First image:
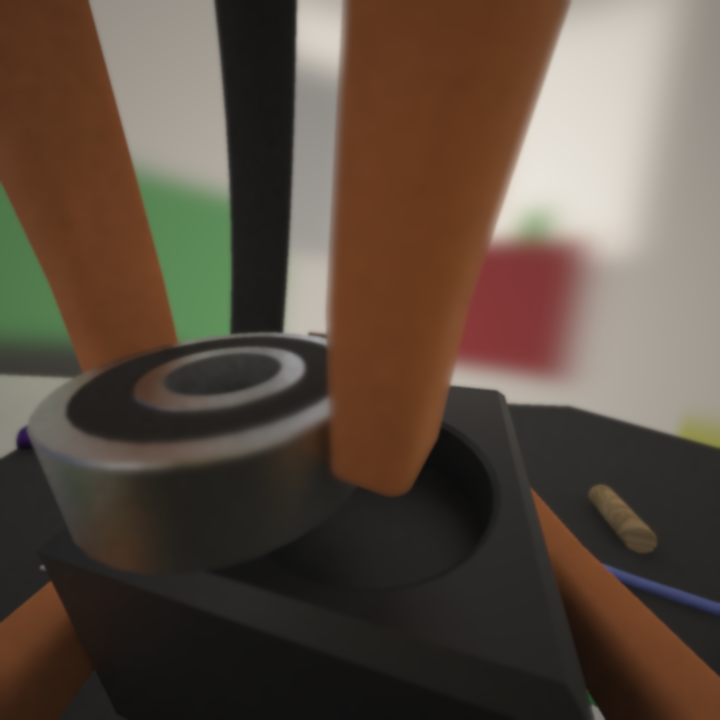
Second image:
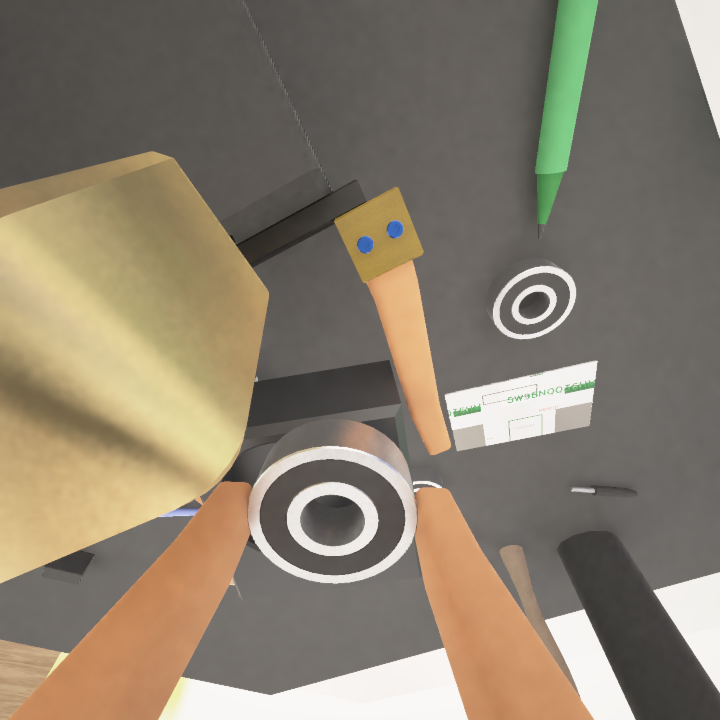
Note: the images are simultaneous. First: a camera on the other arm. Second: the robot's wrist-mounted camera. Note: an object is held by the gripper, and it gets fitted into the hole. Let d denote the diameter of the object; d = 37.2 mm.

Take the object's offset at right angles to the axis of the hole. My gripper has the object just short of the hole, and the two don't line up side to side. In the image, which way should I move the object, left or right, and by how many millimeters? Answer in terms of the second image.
Left, 11.7 mm
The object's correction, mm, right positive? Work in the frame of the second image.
-11.7 mm
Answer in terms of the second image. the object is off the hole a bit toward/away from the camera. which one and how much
toward, 14.2 mm
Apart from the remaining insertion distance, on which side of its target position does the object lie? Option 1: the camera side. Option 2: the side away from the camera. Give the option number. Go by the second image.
1
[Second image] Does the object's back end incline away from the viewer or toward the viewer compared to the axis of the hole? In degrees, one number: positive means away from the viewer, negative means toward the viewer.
0
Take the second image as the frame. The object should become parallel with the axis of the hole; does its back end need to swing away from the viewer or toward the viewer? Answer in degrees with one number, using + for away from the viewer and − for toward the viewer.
0
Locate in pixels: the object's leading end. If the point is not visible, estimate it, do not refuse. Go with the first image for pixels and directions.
[238, 447]
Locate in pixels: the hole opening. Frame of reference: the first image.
[365, 464]
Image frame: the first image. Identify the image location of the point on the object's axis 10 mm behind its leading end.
[227, 382]
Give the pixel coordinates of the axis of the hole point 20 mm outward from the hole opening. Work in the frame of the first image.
[364, 344]
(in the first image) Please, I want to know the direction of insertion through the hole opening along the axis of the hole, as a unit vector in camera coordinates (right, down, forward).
[0.01, 0.94, 0.35]
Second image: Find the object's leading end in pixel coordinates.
[336, 485]
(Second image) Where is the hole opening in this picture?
[287, 503]
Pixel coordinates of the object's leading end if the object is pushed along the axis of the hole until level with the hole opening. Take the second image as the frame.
[337, 469]
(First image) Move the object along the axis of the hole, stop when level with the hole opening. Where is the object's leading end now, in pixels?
[244, 482]
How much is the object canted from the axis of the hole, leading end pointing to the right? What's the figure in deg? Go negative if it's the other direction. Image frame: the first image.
0
